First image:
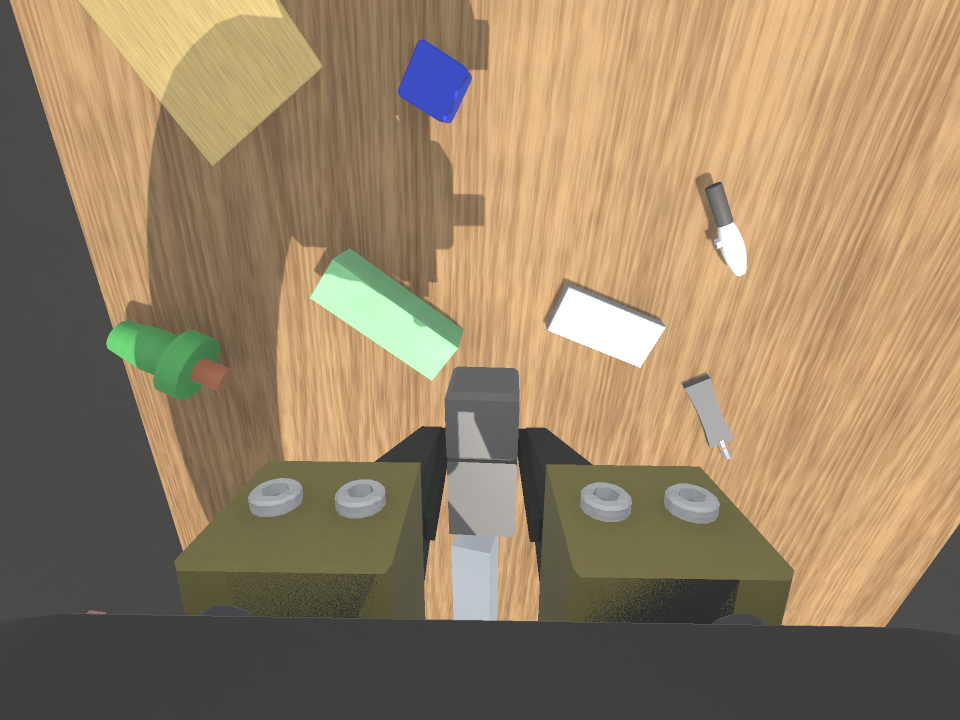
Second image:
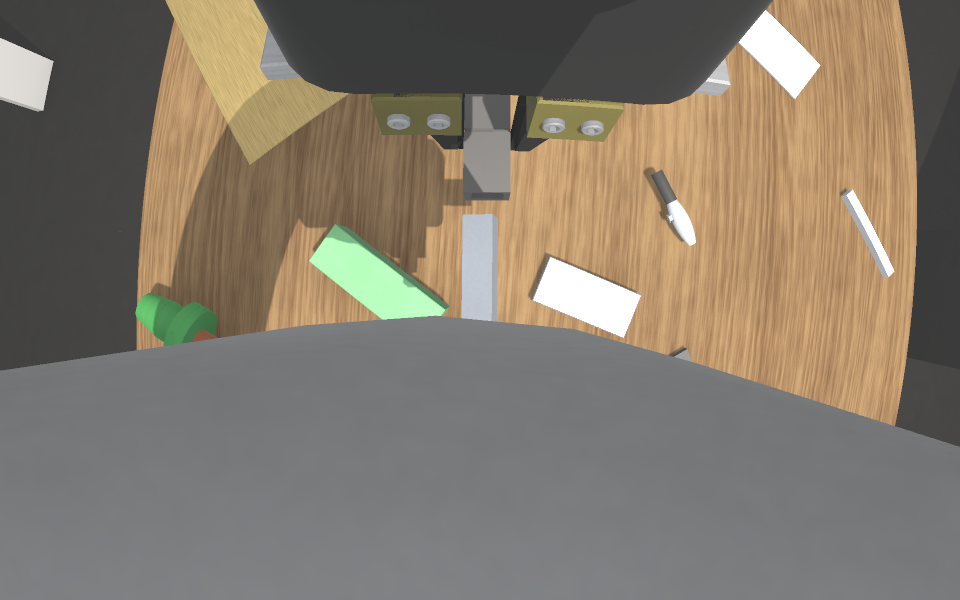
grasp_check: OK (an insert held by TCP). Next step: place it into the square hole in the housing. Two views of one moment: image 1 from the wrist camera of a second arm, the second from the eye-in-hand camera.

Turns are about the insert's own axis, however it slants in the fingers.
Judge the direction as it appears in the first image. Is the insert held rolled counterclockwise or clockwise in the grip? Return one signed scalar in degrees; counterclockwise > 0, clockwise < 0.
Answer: -11
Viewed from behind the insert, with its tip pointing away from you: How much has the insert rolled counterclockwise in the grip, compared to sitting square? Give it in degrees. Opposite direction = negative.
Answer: +11
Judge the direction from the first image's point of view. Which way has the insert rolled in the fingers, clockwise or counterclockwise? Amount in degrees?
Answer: clockwise, 11°
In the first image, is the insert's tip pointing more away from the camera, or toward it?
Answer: toward
